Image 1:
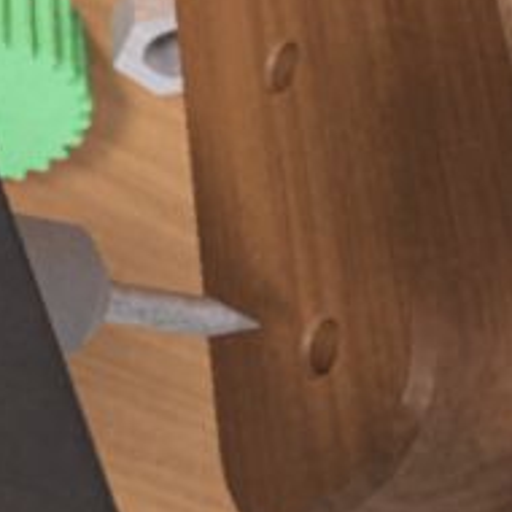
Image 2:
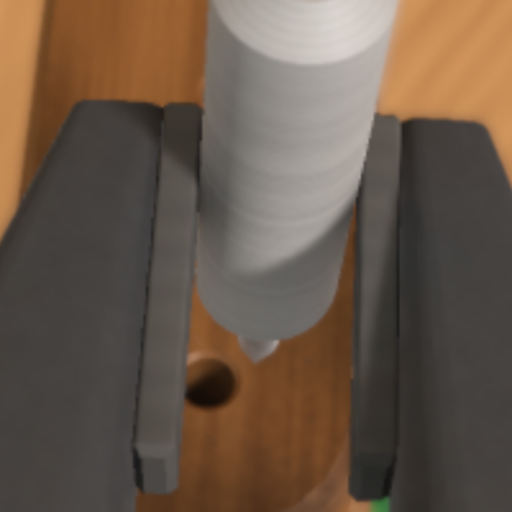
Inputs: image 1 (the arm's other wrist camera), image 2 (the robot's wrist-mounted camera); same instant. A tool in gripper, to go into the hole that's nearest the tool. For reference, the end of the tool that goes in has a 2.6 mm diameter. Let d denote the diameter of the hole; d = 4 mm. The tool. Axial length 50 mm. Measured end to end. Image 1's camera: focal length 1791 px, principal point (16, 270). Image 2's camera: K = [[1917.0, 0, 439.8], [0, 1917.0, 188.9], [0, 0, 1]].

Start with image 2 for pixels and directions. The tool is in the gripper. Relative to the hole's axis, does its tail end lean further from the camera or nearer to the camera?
nearer
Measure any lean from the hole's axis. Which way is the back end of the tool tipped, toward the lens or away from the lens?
Toward the lens
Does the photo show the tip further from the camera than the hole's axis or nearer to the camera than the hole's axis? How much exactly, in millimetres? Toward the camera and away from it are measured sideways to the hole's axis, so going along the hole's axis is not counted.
1.9 mm nearer
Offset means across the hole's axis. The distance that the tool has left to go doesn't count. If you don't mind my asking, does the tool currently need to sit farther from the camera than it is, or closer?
farther
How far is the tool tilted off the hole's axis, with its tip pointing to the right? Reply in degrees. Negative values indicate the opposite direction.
-2
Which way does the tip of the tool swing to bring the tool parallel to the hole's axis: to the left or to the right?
right
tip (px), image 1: (257, 325)
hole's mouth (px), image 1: (319, 345)
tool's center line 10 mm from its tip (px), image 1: (126, 303)
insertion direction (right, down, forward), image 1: [0.91, 0.20, 0.37]
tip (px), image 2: (255, 360)
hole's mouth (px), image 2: (207, 380)
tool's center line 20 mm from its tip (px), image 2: (271, 237)
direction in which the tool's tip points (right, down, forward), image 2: [-0.13, 0.44, 0.89]
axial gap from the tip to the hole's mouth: 7.3 mm
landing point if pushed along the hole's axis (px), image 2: (253, 404)
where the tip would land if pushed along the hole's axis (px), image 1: (350, 345)
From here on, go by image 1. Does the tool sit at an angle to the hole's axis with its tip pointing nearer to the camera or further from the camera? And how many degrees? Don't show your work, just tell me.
4° further
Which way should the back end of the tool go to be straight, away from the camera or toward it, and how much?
Away from the camera, 4 degrees.
